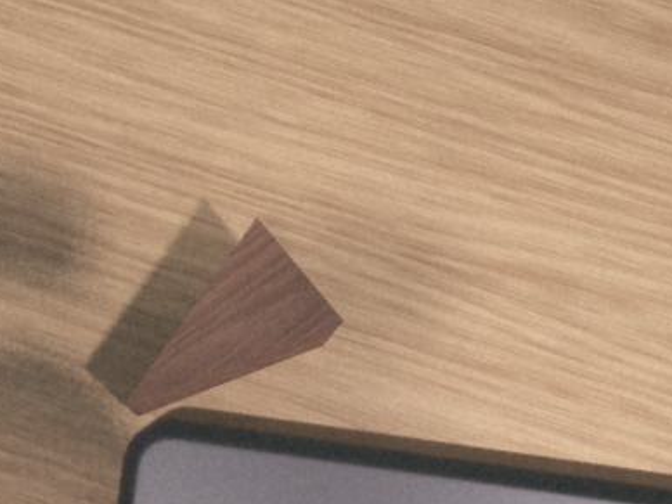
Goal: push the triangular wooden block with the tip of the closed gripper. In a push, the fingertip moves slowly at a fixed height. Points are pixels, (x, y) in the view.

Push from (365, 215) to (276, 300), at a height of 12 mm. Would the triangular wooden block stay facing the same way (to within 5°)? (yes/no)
yes
